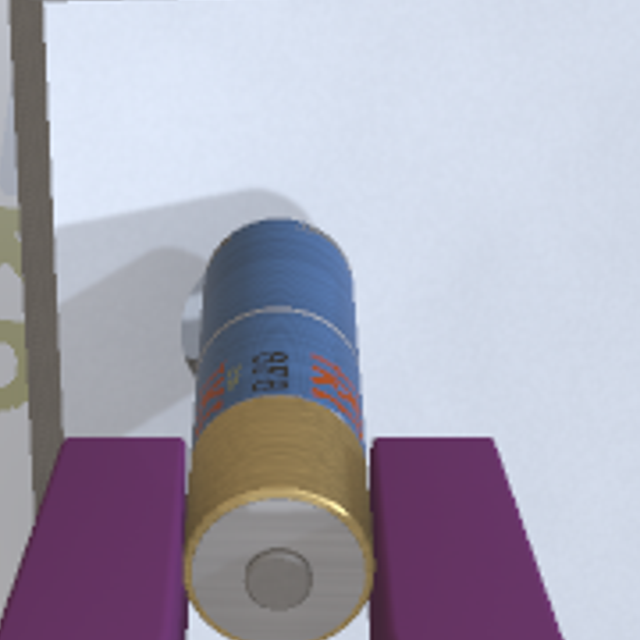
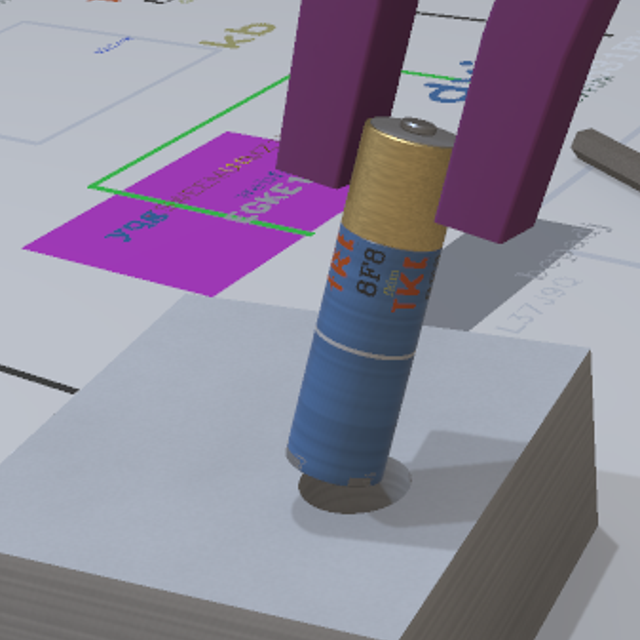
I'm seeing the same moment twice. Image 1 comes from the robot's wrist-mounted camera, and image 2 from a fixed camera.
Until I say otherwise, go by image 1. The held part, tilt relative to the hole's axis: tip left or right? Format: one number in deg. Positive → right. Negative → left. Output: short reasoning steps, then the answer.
Tip at x=278, y=285
50 mm back along its center line: x=278, y=574
If it were straight, that would be at x=433, y=398
The difference has a component of 142.7 px left
At about 13.24 px/mm, that's 142.7 / 13.24 = 10.8 mm
Its tail end leans asin(10.8 / 50) = 12° that way, so its tip points right
Final answer: 12

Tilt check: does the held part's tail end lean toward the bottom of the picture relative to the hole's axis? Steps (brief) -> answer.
Tip at x=278, y=285
50 mm back along its center line: x=278, y=574
If it were straight, that would be at x=433, y=398
The difference has a component of 177.3 px toward the bottom of the picture
At about 13.22 px/mm, that's 177.3 / 13.22 = 13.4 mm
Its tail end leans asin(13.4 / 50) = 16° that way, so its tip points toward the top of the picture
Final answer: Yes

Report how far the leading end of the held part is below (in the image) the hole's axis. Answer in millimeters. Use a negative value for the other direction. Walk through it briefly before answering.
Tip at x=278, y=285, hole at x=263, y=329
Gap along the axis ≈ 5.9 mm
Pushed straight in, it lands at x=265, y=275
Its miss has a component of 54.3 px toward the top of the picture
Scale that way ≈ 9.99 px/mm
Offset = 54.3 / 9.99 = 5.4 mm
Final answer: -5.4
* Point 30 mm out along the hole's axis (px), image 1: x=339, y=395
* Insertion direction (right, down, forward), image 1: [-0.22, -0.19, 0.96]
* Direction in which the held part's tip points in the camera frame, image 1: [0.00, -0.45, 0.89]
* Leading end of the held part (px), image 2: x=333, y=466
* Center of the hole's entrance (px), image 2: x=354, y=482
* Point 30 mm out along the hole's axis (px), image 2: x=336, y=298
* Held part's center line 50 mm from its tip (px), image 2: x=417, y=131
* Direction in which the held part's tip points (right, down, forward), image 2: [-0.20, 0.94, 0.26]
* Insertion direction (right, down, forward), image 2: [0.13, 0.92, 0.38]
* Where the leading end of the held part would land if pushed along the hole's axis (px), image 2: x=337, y=501

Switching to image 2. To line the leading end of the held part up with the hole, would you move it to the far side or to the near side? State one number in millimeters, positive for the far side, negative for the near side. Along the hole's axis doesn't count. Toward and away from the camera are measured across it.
4.7

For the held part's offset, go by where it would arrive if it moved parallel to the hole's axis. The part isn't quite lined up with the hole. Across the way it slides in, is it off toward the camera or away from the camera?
toward
